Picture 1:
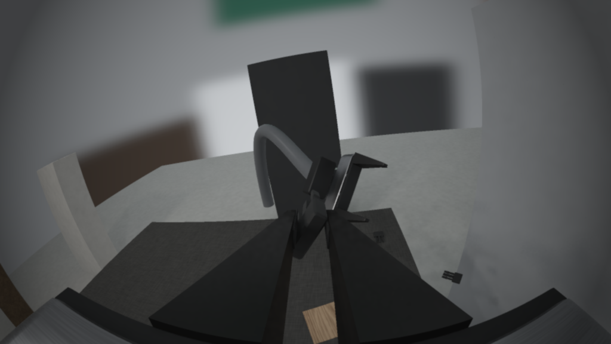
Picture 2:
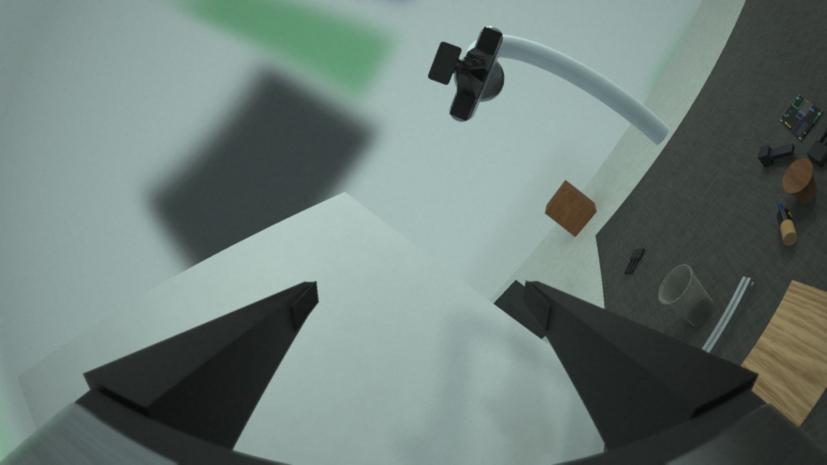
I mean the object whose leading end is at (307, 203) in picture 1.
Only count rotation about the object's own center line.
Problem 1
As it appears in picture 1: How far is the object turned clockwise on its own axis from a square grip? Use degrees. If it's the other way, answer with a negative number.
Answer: 29.9
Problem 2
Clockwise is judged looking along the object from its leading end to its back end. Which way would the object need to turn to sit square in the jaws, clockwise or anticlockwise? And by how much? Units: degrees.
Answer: 29.9° clockwise
